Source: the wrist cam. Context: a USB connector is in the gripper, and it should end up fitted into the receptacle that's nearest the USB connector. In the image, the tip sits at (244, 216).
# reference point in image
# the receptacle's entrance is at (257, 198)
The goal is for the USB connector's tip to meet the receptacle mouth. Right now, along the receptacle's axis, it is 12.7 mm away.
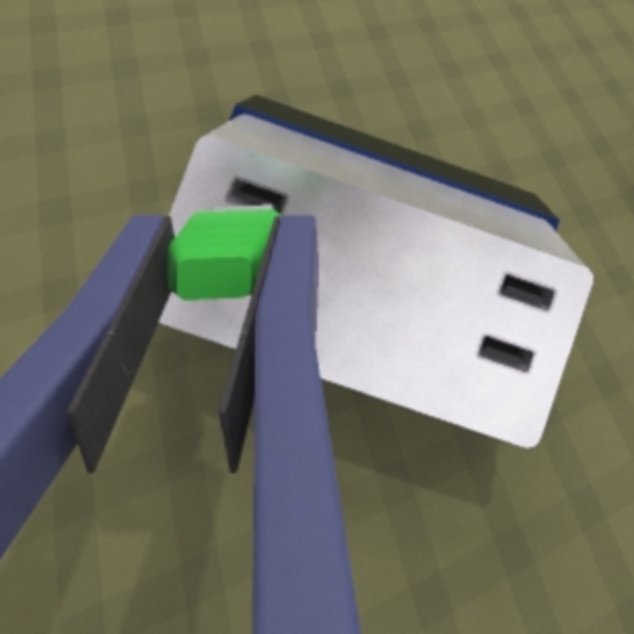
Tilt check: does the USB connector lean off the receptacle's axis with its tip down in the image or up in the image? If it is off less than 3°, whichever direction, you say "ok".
ok
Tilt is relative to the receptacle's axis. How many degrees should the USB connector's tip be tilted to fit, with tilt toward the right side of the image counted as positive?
4.0°
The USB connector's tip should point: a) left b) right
b
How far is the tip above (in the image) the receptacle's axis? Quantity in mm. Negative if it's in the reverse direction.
-0.6
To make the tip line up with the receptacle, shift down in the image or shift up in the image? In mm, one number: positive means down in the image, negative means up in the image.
-0.6
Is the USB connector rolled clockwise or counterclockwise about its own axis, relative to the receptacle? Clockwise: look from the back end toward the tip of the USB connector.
counterclockwise
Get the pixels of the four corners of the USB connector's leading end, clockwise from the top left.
(215, 206), (272, 204), (272, 225), (214, 227)
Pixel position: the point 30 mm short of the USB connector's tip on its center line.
(218, 270)
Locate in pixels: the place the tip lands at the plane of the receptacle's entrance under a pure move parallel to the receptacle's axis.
(255, 200)
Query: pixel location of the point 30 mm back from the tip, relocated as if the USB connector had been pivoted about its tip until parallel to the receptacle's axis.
(205, 267)
